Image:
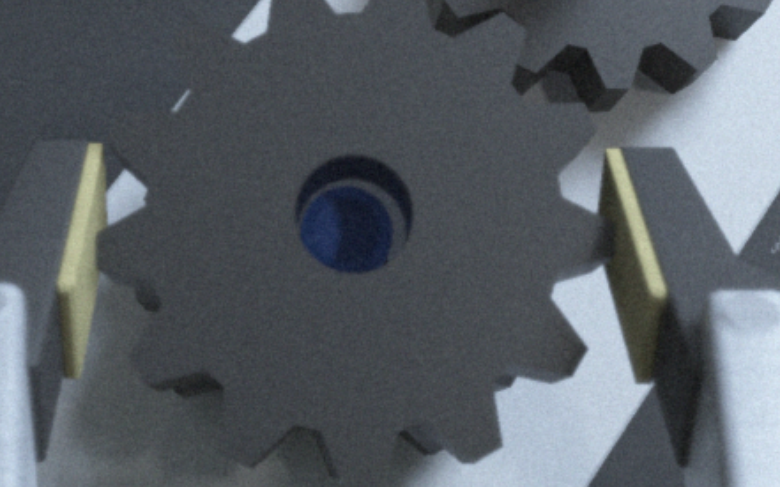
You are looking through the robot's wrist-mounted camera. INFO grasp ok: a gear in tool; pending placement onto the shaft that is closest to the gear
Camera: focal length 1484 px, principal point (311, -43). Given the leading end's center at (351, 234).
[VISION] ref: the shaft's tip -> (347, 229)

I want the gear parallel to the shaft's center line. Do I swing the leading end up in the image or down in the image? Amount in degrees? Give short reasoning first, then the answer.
Leading end at (351, 234)
10 mm back along its center line: (353, 218)
If it were straight, that would be at (355, 218)
The difference has a component of 0.2 px up in the image
At about 10.53 px/mm, that's 0.2 / 10.53 = 0.0 mm
Its top leans asin(0.0 / 10) = 0° that way
Answer: 0°
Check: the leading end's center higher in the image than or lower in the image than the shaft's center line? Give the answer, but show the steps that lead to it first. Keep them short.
Leading end at (351, 234), shaft at (347, 229)
Gap along the axis ≈ 3.3 mm
Pushed straight on, it lands at (350, 238)
Its miss has a component of 8.6 px down in the image
Scale that way ≈ 9.7 px/mm
Offset = 8.6 / 9.7 = 0.9 mm
Answer: Lower
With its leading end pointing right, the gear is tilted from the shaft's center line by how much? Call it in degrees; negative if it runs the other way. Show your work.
Leading end at (351, 234)
10 mm back along its center line: (353, 218)
If it were straight, that would be at (355, 218)
The difference has a component of 2.4 px left
At about 10.48 px/mm, that's 2.4 / 10.48 = 0.2 mm
Its top leans asin(0.2 / 10) = 1° that way, so its leading end points right
Answer: 1
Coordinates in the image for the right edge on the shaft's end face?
(380, 230)
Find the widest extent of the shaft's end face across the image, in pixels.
66
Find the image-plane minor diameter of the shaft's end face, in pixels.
65
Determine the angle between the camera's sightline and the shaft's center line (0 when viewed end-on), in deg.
9
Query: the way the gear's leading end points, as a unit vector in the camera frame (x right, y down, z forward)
[0.01, 0.32, 0.95]
